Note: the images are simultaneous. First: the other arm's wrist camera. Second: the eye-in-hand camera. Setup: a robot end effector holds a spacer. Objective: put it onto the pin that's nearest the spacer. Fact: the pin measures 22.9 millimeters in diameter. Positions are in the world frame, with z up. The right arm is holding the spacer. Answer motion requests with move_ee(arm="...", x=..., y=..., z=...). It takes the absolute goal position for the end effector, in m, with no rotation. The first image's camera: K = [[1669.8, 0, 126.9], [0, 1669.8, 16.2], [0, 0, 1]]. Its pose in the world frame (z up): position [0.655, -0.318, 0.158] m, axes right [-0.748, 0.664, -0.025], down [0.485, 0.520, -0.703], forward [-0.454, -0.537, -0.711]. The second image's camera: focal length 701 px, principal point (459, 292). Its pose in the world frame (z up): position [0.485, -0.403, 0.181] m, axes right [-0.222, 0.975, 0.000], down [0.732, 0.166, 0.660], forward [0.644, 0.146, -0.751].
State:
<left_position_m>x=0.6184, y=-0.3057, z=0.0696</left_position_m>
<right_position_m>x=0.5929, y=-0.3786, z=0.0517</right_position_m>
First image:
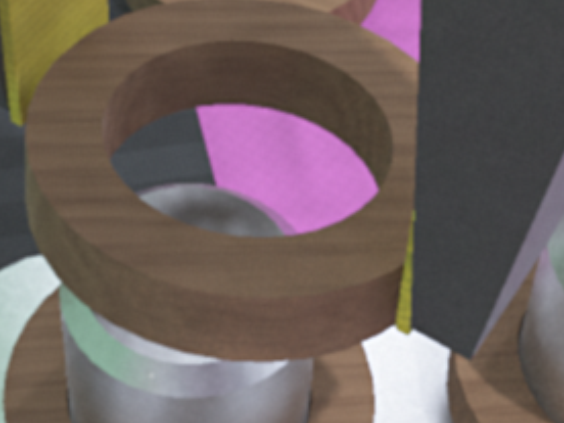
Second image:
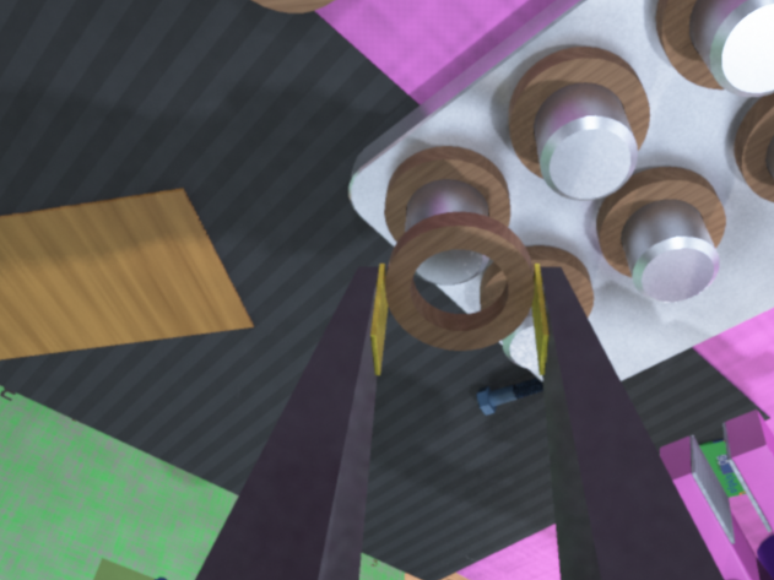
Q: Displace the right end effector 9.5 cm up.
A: move_ee(arm="right", x=0.5929, y=-0.3786, z=0.1467)
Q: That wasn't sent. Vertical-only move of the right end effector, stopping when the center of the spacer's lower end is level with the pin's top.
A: move_ee(arm="right", x=0.5929, y=-0.3786, z=0.0414)
